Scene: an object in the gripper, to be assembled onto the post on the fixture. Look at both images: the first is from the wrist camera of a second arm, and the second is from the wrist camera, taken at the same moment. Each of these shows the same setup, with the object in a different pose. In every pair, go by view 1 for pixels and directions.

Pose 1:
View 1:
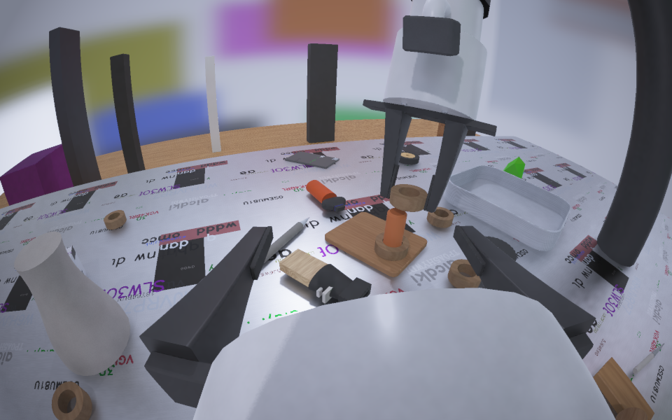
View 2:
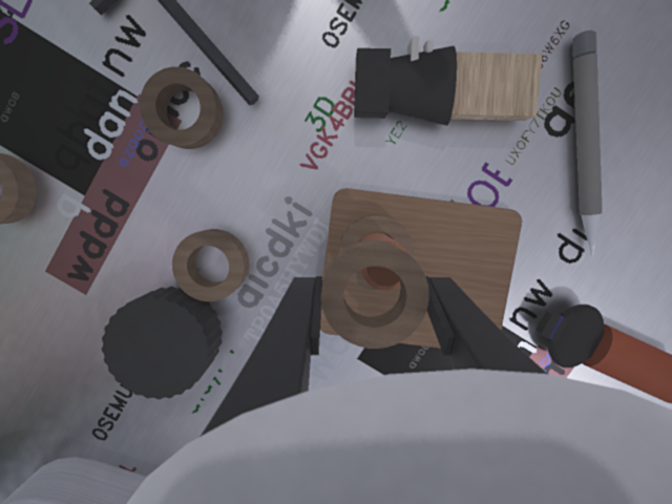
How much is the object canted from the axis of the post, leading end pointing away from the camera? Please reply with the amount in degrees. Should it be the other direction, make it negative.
-0.1
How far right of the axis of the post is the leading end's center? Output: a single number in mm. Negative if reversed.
7.3
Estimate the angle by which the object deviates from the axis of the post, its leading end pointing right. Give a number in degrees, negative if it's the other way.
0.4
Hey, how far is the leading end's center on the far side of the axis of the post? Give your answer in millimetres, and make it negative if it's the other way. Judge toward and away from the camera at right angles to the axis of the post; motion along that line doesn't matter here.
3.9
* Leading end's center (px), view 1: [407, 202]
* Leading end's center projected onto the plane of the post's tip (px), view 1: [406, 210]

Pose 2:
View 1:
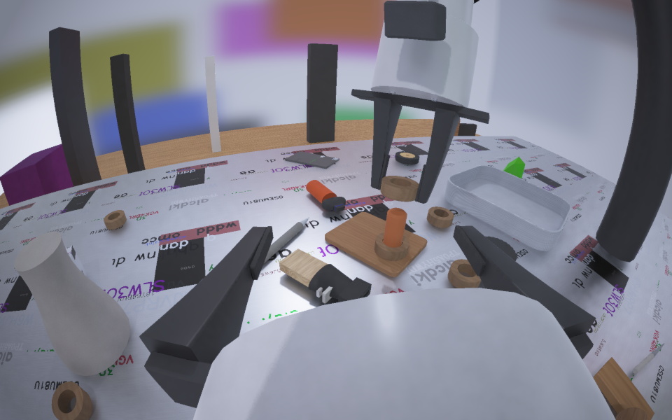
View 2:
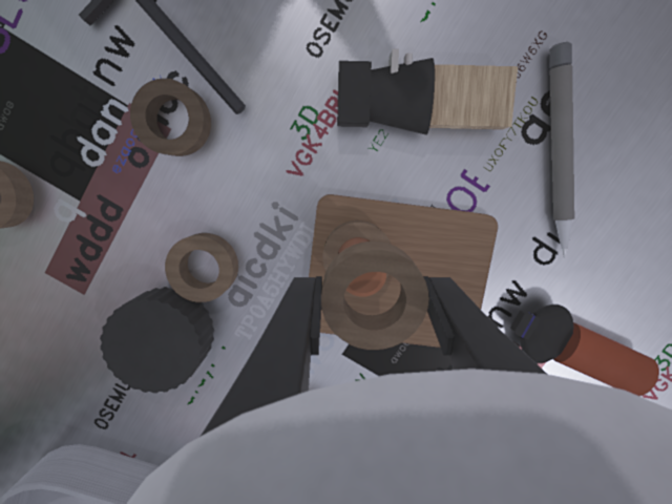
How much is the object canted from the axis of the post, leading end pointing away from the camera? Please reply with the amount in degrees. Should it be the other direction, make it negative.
-4.4
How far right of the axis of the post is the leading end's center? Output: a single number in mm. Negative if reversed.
-1.4
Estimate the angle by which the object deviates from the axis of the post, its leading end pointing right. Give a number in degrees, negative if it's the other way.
-1.8
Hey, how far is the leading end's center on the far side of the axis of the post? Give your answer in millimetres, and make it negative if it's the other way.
1.0
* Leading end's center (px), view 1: [398, 194]
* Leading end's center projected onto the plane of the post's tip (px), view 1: [396, 210]

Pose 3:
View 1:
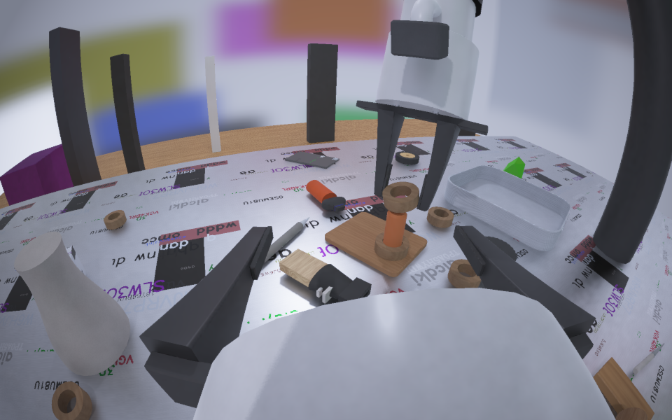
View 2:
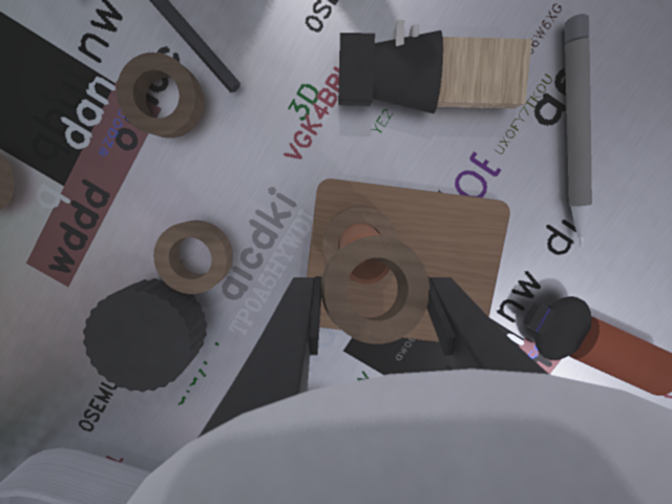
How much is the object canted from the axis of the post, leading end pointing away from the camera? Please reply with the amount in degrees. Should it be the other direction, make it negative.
10.8
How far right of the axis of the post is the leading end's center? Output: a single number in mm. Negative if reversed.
2.1
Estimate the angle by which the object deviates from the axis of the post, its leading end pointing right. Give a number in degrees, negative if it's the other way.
11.9
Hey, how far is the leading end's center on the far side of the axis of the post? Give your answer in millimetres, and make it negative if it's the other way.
8.0
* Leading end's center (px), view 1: [401, 201]
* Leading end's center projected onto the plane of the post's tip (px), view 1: [400, 207]

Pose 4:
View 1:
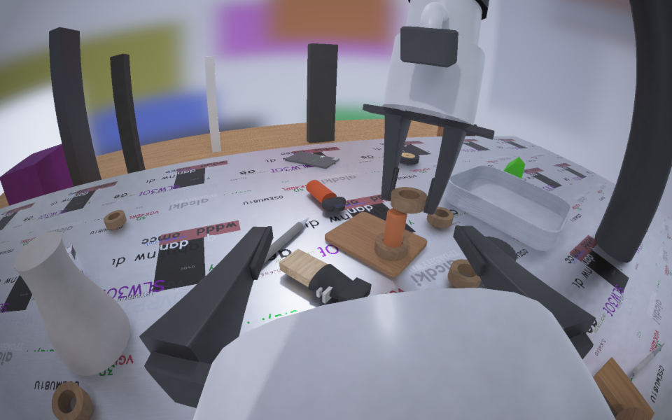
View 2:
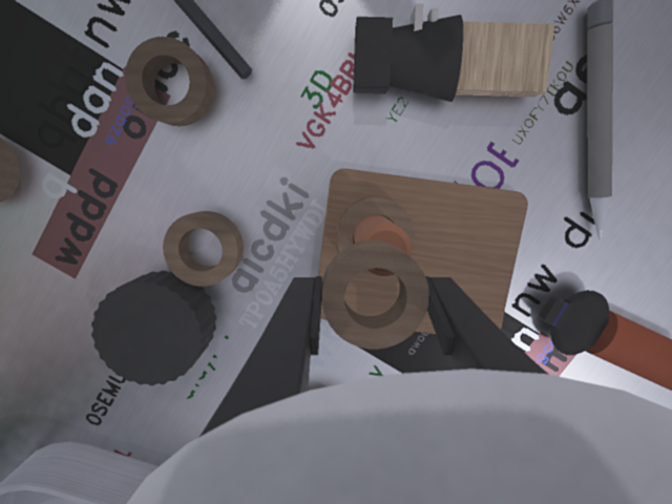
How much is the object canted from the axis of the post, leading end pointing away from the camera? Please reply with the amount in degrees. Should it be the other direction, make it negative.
-0.7
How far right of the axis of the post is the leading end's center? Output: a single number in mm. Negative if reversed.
8.2
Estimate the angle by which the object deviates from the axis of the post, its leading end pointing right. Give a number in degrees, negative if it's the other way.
2.5
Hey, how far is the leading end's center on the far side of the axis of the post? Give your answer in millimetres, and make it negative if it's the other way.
9.9
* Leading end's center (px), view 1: [408, 205]
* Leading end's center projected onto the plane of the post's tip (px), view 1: [407, 207]
